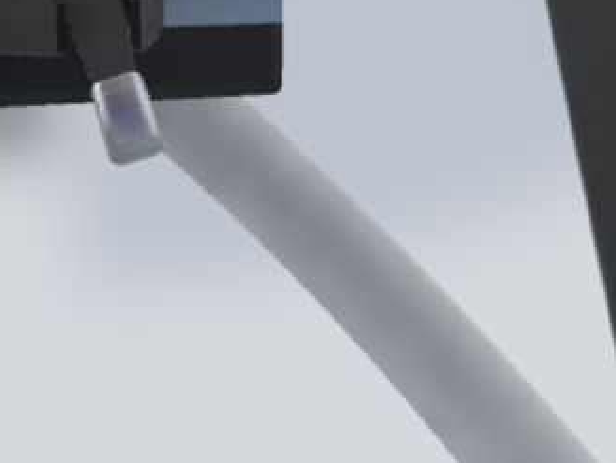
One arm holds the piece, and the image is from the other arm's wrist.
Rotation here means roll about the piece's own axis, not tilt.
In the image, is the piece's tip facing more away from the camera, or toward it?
toward

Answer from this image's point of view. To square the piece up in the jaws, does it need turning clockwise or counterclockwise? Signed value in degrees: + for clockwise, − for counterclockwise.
19

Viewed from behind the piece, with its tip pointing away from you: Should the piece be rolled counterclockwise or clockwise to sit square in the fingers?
counterclockwise

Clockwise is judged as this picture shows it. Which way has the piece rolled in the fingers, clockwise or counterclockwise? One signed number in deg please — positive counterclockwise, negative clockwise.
19
